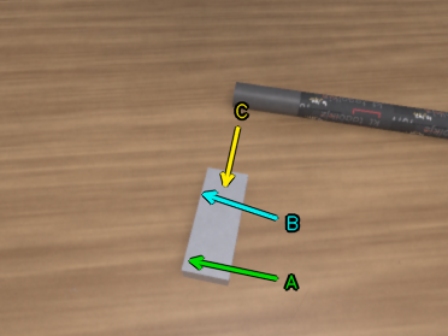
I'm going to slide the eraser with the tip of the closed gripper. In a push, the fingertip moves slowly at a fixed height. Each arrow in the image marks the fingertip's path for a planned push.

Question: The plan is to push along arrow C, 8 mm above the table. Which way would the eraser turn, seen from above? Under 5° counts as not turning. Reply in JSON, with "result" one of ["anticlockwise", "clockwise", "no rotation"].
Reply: {"result": "no rotation"}
